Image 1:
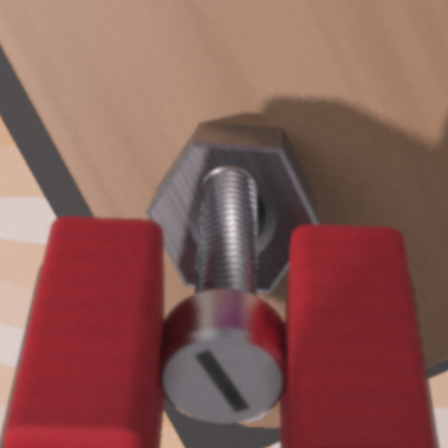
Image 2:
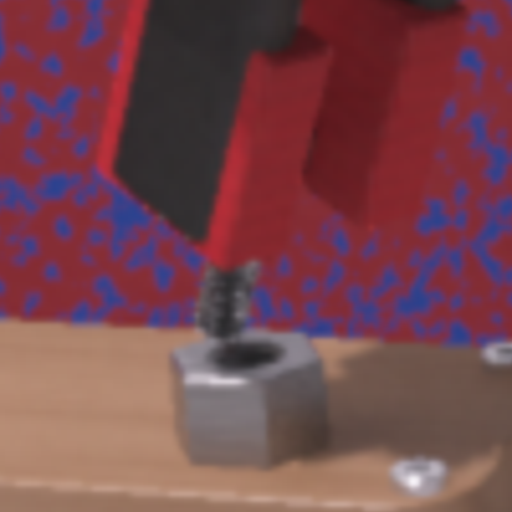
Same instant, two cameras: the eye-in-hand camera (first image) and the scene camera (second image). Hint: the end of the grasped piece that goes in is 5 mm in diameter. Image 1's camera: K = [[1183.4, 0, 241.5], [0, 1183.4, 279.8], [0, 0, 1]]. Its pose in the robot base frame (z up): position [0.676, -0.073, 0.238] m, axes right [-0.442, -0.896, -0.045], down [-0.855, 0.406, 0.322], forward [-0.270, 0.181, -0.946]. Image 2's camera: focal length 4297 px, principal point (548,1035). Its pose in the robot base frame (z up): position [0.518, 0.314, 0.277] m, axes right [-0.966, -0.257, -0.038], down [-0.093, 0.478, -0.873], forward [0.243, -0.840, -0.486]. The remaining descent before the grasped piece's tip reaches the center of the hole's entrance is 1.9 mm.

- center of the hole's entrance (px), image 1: (232,220)
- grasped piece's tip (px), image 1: (229,188)
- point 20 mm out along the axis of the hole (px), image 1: (217,293)
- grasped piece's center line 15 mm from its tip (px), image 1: (225,298)
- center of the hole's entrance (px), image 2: (246,354)
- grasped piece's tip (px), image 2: (218,328)
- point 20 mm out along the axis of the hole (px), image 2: (230,151)
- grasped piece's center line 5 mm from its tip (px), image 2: (228,284)
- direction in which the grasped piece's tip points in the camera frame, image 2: [-0.25, 0.73, 0.64]
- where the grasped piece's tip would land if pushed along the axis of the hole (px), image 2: (219,347)
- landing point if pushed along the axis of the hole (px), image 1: (230,183)
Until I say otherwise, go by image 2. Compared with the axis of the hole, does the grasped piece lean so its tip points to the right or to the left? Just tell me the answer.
left
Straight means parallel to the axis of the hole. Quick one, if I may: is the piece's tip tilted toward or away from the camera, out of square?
Away
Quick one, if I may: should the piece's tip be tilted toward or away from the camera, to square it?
Toward
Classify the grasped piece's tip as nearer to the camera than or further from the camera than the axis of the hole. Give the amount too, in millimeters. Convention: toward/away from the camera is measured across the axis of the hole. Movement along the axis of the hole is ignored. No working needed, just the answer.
further, 2 mm
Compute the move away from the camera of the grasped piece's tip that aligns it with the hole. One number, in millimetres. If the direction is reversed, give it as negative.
-2
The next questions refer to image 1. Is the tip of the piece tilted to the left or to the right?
The tip is tilted to the left.
